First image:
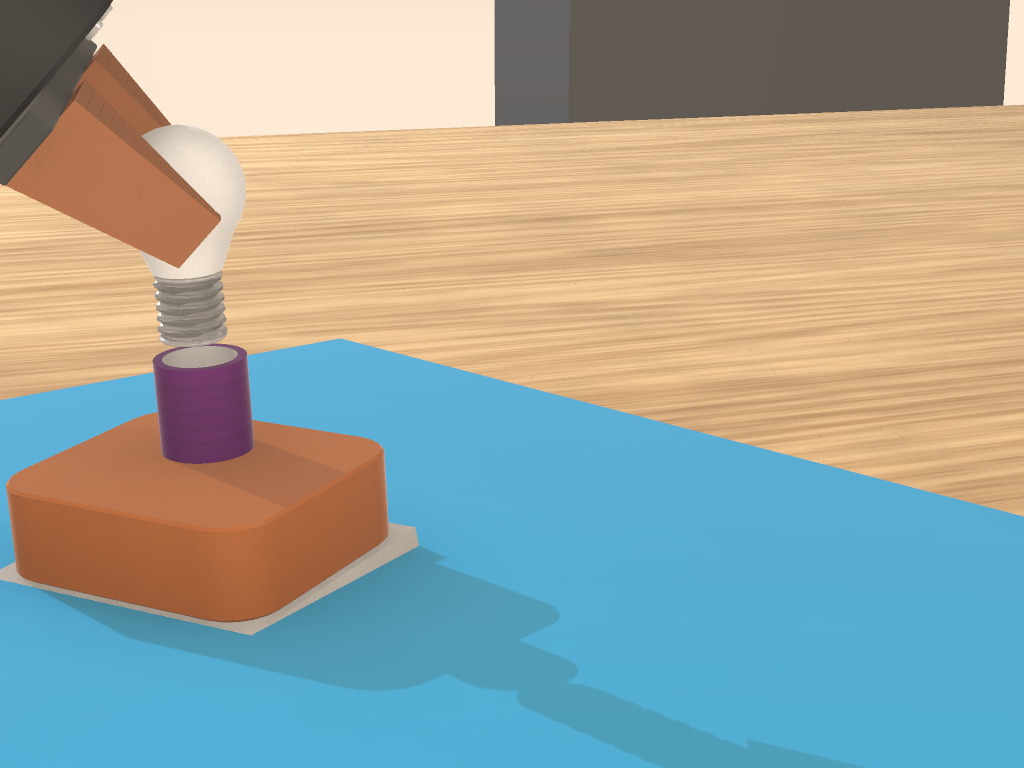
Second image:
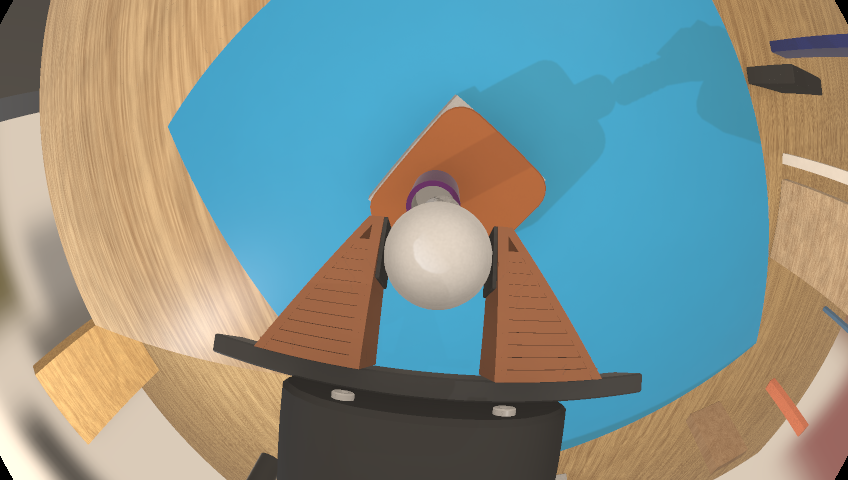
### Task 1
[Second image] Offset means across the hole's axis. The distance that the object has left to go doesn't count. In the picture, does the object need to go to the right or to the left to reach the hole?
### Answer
It needs to go to the left.
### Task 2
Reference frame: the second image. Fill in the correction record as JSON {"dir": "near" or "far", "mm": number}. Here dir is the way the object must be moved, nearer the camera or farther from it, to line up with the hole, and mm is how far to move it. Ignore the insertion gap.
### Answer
{"dir": "near", "mm": 0.8}
